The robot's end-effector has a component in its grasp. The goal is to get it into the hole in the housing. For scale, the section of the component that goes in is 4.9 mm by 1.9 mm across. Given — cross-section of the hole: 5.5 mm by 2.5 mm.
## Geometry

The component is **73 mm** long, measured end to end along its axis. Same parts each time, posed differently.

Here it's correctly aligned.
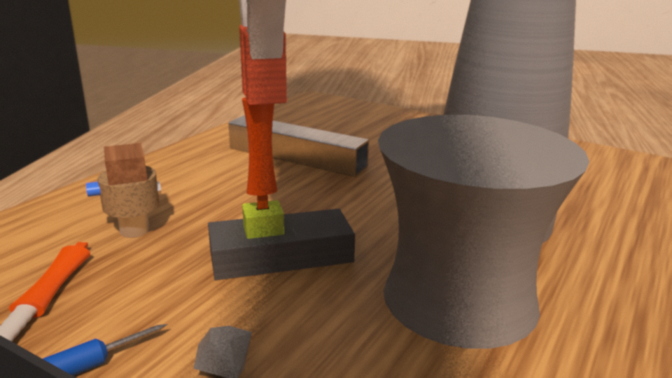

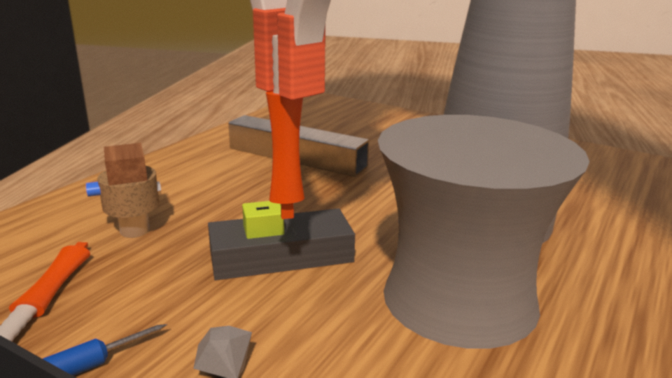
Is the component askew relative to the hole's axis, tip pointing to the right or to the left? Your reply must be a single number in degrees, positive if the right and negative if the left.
0

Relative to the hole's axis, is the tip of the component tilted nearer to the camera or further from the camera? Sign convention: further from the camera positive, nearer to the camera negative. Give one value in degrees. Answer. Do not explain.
0
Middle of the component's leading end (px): (287, 217)
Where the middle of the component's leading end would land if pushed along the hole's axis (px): (287, 242)

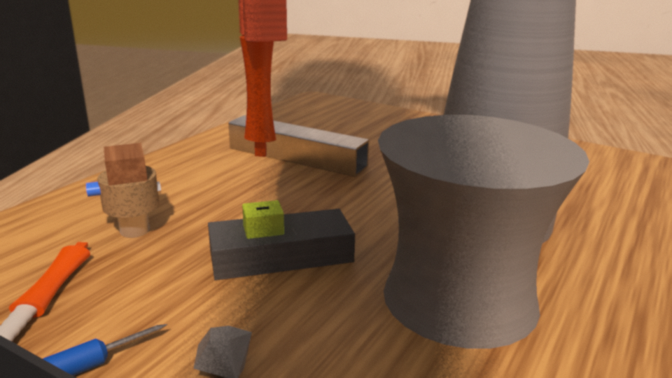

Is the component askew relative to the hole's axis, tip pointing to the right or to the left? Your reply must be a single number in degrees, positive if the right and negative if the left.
0

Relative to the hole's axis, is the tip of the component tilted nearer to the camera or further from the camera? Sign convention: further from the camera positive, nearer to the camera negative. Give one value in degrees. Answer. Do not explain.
3
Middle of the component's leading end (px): (260, 155)
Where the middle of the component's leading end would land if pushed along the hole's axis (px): (262, 208)

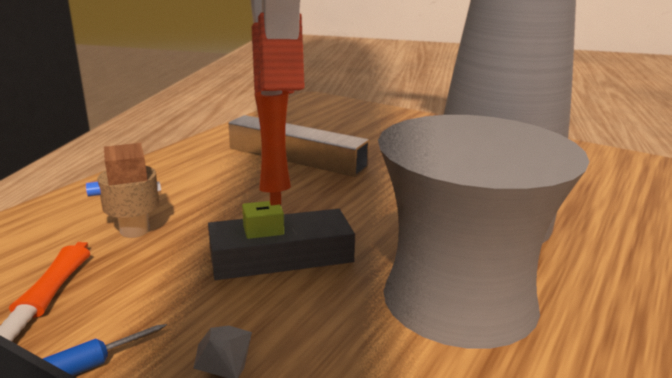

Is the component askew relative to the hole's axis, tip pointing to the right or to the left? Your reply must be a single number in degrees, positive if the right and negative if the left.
1

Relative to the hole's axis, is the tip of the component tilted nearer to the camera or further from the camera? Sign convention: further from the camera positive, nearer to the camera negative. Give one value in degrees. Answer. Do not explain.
3
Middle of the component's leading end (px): (275, 204)
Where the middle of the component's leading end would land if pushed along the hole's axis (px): (276, 213)

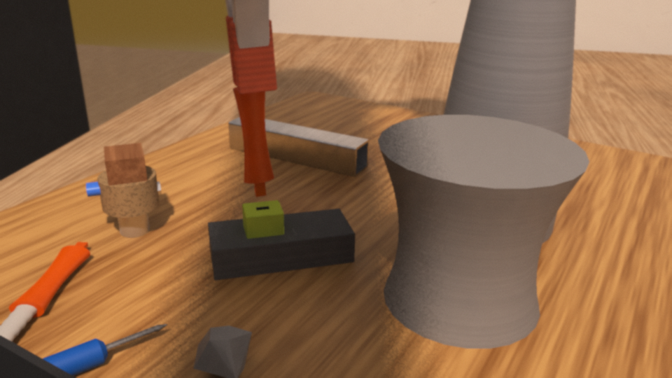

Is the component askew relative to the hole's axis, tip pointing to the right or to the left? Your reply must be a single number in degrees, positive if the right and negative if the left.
3

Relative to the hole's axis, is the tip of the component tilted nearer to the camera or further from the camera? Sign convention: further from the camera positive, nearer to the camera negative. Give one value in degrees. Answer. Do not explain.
0
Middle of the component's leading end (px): (260, 195)
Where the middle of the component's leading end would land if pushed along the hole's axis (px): (261, 202)

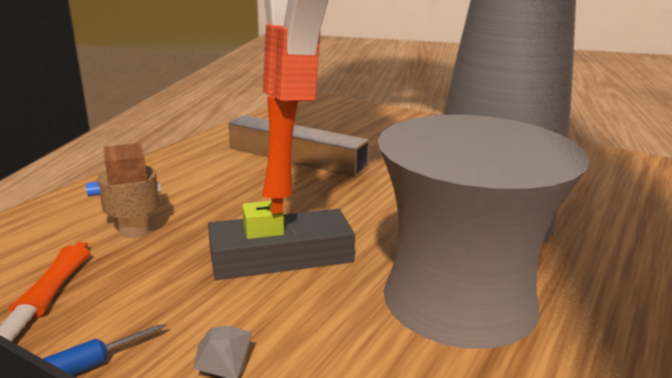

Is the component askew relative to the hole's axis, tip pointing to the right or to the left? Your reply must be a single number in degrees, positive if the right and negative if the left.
-5

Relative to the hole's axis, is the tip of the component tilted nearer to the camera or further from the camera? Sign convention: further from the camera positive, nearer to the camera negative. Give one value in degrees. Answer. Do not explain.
-6
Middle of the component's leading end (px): (276, 212)
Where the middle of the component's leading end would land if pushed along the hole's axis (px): (276, 215)

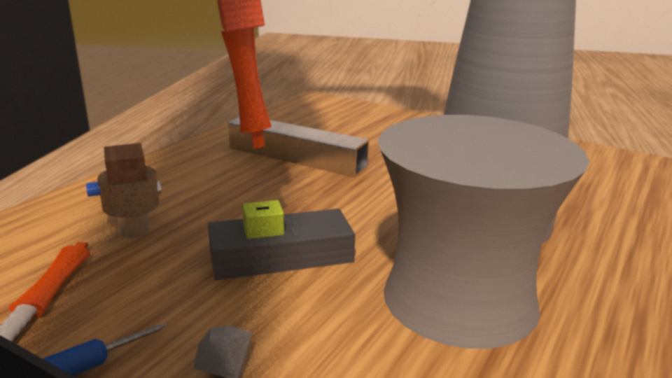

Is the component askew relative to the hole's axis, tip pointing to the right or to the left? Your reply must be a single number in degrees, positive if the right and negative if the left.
8

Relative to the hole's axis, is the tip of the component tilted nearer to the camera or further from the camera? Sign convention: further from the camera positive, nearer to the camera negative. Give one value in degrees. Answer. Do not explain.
-5
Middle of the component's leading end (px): (259, 146)
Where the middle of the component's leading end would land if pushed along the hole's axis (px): (261, 202)

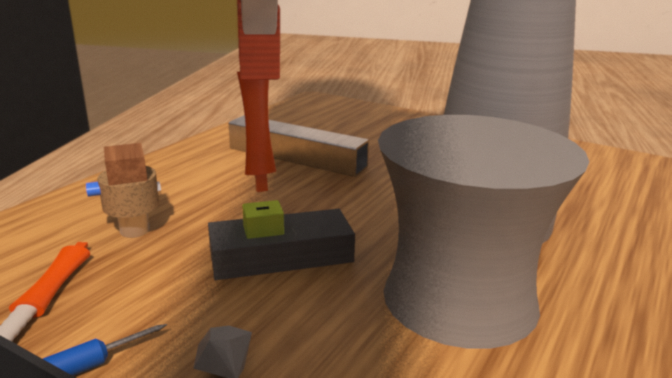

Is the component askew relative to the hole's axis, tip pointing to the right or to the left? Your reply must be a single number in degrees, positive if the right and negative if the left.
2

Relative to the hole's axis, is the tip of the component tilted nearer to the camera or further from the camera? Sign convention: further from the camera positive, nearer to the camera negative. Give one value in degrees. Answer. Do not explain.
-12
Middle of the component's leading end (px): (262, 191)
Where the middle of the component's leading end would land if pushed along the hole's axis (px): (262, 216)
